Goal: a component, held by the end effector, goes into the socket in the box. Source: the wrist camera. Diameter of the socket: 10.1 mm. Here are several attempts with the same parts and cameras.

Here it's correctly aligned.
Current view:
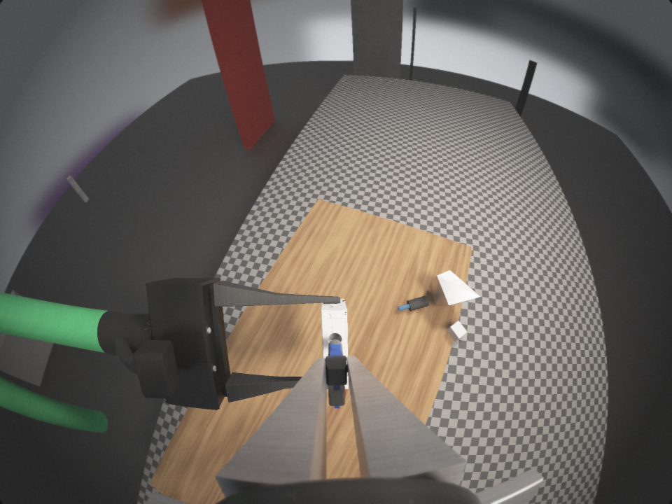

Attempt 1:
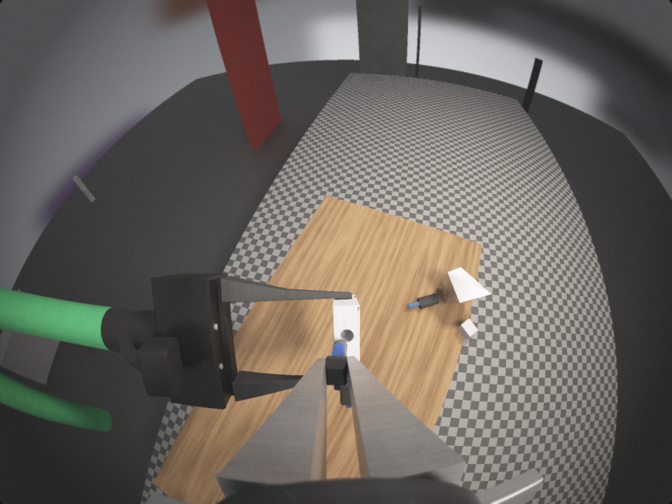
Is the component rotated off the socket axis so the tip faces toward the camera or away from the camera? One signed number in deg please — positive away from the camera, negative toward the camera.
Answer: 0
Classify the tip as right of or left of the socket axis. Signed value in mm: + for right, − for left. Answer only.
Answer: -4.9
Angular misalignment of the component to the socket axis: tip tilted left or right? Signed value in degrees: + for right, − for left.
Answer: 4
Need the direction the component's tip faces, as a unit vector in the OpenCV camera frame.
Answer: [0.07, 0.00, 1.00]
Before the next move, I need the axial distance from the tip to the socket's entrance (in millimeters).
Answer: 7.8

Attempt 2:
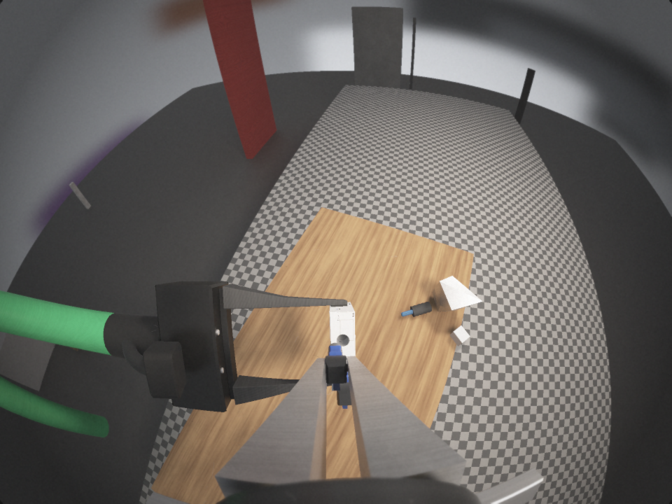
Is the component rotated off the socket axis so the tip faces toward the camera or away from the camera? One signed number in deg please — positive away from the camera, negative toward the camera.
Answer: 2
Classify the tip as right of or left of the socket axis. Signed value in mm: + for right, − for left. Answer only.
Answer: -6.2
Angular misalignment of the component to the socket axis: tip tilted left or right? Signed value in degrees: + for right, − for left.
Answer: 0
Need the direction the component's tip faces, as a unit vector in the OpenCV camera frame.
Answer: [-0.02, 0.08, 1.00]
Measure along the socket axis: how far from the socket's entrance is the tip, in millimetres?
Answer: Hard to tell from this far: roughly 13 to 34 mm. A closer look would settle it.

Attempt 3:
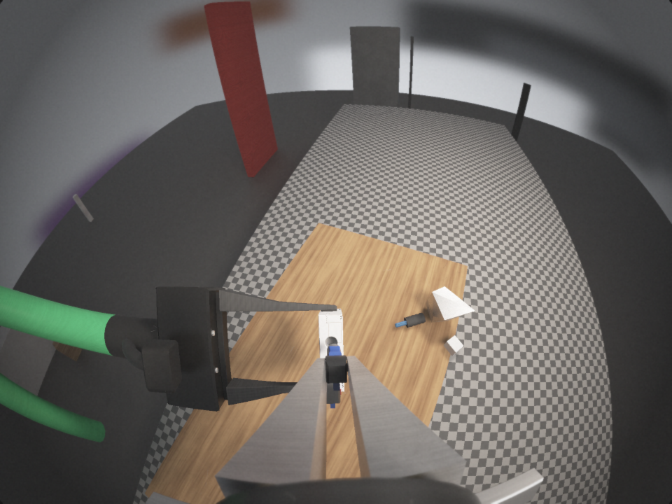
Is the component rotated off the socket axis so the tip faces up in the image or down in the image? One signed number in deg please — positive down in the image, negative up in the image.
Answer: -1
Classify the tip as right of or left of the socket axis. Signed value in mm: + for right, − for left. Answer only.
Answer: 2.0
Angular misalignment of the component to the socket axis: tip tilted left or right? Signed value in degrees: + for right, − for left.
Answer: -2
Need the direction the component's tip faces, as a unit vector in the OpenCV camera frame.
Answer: [-0.04, 0.10, 0.99]
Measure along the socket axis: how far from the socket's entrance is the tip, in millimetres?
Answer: Hard to tell when looking along the axis: roughly 21 to 44 mm. A look from the side would settle it.

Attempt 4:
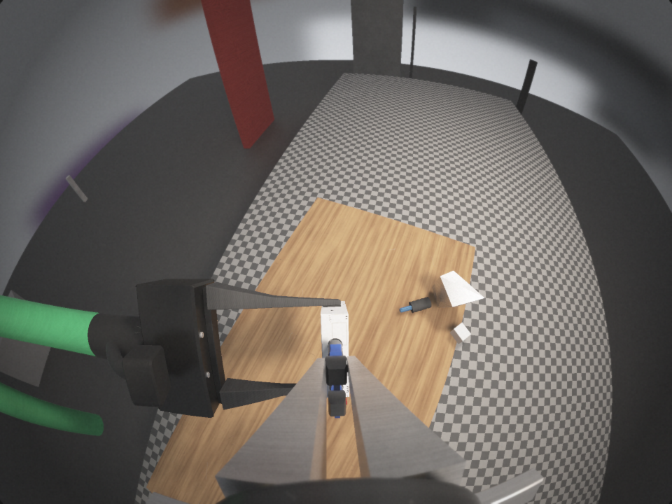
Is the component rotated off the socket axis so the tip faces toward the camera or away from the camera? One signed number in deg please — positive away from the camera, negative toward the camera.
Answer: 0
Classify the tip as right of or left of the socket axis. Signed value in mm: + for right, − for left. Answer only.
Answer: 0.1
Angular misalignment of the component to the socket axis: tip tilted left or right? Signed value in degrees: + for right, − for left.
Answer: 0
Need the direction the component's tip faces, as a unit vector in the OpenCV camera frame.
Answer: [-0.02, 0.01, 1.00]
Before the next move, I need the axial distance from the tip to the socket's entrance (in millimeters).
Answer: 0.8

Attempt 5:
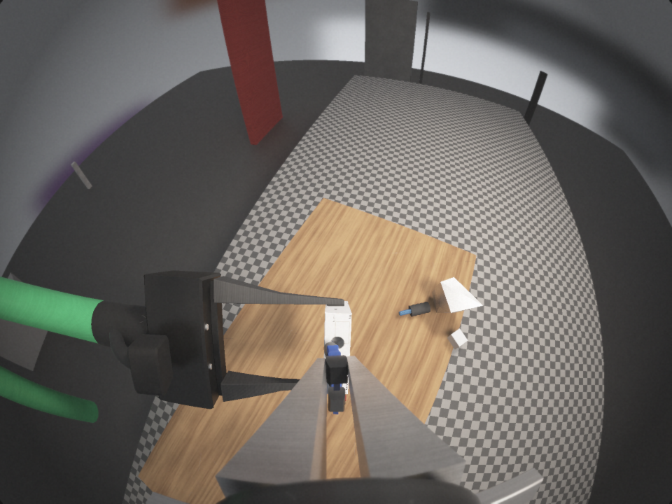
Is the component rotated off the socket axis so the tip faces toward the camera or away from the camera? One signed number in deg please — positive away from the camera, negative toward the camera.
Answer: 3
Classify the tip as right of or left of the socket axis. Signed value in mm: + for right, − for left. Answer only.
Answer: -5.0
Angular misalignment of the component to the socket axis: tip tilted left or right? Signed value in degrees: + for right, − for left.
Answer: -5
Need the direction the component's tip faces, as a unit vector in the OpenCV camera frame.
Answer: [-0.10, 0.06, 0.99]
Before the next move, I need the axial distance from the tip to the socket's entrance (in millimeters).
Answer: 7.0

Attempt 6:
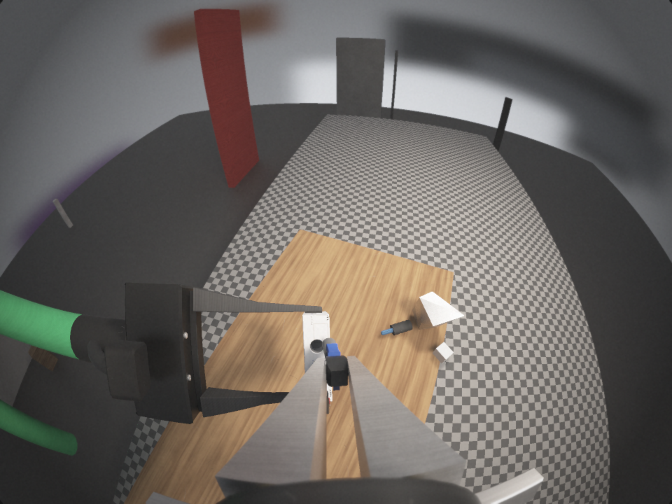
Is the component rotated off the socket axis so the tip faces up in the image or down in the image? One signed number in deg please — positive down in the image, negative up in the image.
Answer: -13
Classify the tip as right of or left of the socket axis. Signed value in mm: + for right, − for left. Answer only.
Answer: 8.5
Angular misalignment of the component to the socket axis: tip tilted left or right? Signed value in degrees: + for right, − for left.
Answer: -3
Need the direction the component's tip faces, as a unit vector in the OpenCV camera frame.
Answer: [-0.13, -0.04, 0.99]
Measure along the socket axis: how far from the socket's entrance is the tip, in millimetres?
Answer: Hard to tell when looking along the axis: roughly 1 to 21 mm. A look from the side would settle it.

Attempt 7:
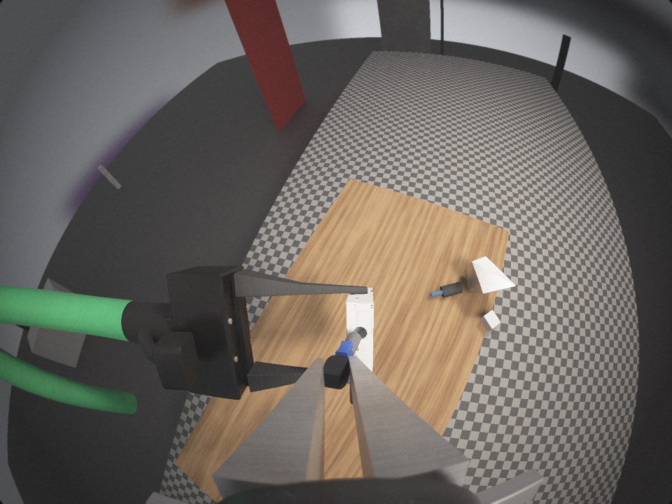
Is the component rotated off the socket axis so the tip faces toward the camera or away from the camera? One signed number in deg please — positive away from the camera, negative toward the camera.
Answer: -8
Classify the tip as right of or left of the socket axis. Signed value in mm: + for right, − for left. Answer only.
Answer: -3.4
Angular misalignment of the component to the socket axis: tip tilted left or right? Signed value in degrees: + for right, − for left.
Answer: 10
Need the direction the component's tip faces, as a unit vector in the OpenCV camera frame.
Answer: [0.31, -0.19, 0.93]
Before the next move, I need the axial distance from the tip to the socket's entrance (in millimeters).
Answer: 7.1
